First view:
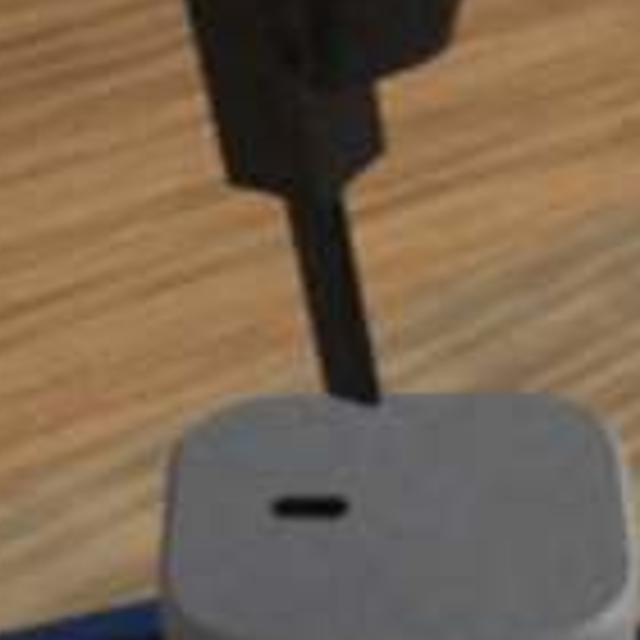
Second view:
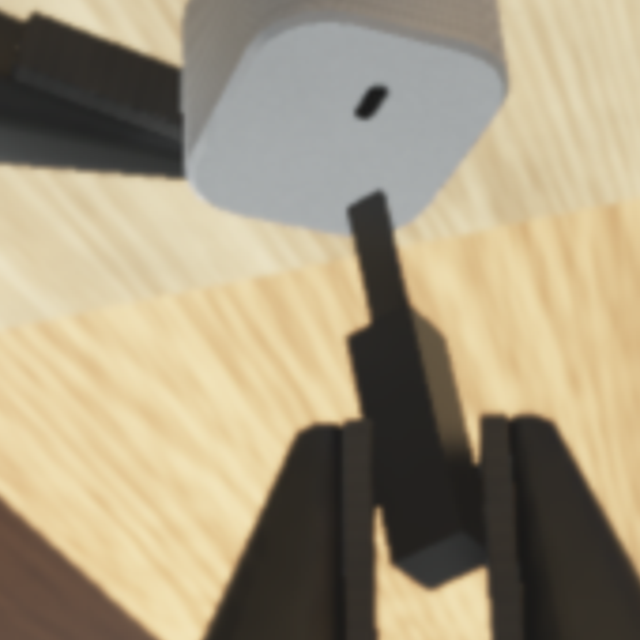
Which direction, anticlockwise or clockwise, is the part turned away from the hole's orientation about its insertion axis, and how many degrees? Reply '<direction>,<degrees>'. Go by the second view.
clockwise,35
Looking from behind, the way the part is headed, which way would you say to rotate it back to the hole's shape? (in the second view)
Counterclockwise.
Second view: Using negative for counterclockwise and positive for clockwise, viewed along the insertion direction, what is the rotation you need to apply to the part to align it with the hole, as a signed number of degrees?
-35°
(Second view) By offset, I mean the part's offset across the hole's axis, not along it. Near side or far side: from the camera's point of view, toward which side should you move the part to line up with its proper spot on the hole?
Near side
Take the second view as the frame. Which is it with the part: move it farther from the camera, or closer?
Move it closer to the camera, 3 mm.
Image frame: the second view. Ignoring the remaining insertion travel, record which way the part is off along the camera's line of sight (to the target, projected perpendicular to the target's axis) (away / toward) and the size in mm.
Away, 3 mm
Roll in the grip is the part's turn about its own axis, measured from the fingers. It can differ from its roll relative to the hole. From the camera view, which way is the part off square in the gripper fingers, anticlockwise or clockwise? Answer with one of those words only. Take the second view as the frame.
anticlockwise
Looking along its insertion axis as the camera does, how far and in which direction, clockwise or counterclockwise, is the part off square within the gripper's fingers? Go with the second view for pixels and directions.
It's 29° counterclockwise off square in the fingers.
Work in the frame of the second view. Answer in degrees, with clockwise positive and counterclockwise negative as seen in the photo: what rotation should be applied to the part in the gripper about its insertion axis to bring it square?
+29°
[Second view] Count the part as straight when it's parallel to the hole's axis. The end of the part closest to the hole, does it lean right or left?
It leans left.
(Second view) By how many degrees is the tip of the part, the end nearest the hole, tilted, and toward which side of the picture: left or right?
5° to the left
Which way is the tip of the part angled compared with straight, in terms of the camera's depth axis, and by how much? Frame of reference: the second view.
Away from the camera, 6°
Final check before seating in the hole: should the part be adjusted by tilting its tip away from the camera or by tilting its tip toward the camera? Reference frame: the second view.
It should be adjusted by tilting its tip 6° toward the camera.
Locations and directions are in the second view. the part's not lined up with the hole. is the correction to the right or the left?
to the right
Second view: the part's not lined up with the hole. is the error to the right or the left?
to the left
